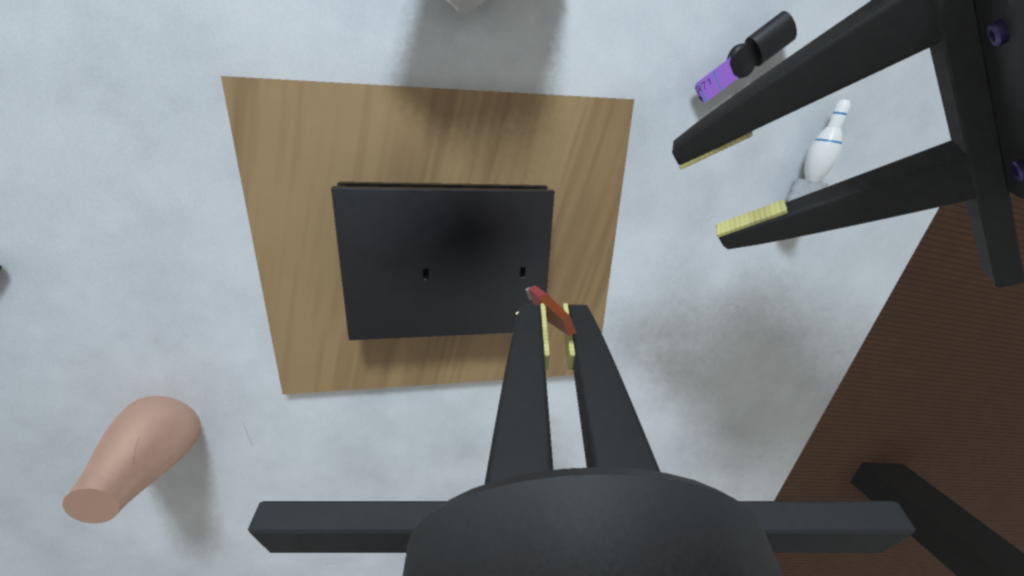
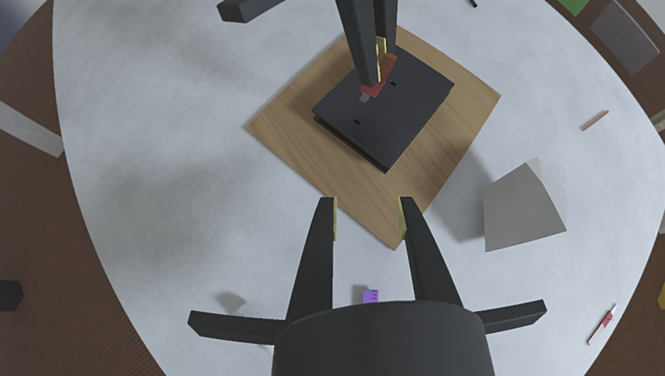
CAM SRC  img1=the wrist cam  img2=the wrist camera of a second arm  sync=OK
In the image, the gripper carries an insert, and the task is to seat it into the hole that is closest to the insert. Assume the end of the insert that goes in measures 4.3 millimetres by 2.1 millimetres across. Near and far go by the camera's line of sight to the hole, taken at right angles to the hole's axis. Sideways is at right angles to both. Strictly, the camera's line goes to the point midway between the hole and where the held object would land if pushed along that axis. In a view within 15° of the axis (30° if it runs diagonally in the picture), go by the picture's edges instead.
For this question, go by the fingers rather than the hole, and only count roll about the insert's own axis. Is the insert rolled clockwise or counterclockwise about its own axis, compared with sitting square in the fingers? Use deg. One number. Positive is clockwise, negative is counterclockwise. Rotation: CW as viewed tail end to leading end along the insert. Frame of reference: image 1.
-22
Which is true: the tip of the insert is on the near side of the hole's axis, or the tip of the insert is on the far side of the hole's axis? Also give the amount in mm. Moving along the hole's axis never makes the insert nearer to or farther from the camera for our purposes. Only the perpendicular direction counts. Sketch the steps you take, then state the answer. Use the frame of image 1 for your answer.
Image 1: leading end at (529, 292), hole at (522, 272)
Image 2: leading end at (362, 100), hole at (357, 121)
Let g be the gap along the axis, d the offset away from image 1's camera, and s the offset to the right in image 1
s ≈ -2.0 mm
In image 1 it looks 8.4 mm out along the axis: 0.4 g + 0.92 d + 0.01 s = 8.4
In image 2 it looks 13.6 mm out along the axis: 0.46 g + 0.04 d - 0.89 s = 13.6
Solving: g = 25.9 mm, d = -2.1 mm
So: 2.1 mm to the near side
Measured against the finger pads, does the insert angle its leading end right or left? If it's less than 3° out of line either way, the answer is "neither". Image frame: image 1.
Left
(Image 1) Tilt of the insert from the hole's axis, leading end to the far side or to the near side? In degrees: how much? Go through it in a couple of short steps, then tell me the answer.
Leading end at (529, 292)
50 mm back along its center line: (566, 323)
If it were straight, that would be at (565, 359)
The difference has a component of 29.0 px to the near side
At about 2.93 px/mm, that's 29.0 / 2.93 = 9.9 mm
Its tail end leans asin(9.9 / 50) = 11° that way, so its leading end points to the far side
So: 11° to the far side
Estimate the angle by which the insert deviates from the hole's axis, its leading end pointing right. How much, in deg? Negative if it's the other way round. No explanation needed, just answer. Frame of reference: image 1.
-6
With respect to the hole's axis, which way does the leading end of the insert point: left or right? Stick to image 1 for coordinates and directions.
Left
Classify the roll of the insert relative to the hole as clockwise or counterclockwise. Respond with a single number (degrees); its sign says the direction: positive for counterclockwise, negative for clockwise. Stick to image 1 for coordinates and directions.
22
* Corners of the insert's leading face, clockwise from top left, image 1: (524, 289), (529, 287), (533, 296), (528, 298)
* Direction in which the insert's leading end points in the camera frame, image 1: [-0.17, -0.16, 0.97]
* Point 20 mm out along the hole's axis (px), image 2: (358, 107)
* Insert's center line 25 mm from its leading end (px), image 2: (374, 82)
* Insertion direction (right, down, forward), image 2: [0.01, 0.25, 0.97]
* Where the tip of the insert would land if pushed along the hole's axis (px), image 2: (360, 119)
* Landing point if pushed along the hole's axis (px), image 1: (517, 270)
